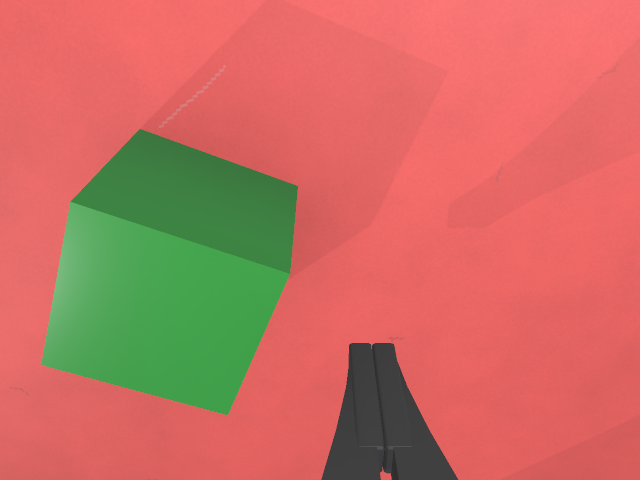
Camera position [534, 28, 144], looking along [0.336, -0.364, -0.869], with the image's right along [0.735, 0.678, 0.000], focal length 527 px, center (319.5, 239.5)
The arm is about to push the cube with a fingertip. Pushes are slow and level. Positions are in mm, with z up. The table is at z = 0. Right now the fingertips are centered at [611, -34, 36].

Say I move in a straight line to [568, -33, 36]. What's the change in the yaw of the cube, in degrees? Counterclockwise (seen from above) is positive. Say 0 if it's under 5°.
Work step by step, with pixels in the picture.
The push goes from [370, 354] to [249, 260].
In the picture, it goes mostly left.
The center of mass is at [182, 266]. Projected to the push's height, it's at [171, 293].
The push's line passes above the center of mass.
Pushing left, above the center of mass, turns it counterclockwise.
Answer: 24

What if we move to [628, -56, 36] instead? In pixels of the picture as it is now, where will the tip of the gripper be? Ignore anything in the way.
[359, 426]

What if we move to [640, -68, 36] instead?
[359, 464]

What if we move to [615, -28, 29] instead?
[395, 332]

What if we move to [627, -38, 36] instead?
[401, 390]

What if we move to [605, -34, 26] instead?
[354, 319]

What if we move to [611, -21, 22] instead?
[399, 294]

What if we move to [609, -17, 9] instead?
[401, 259]
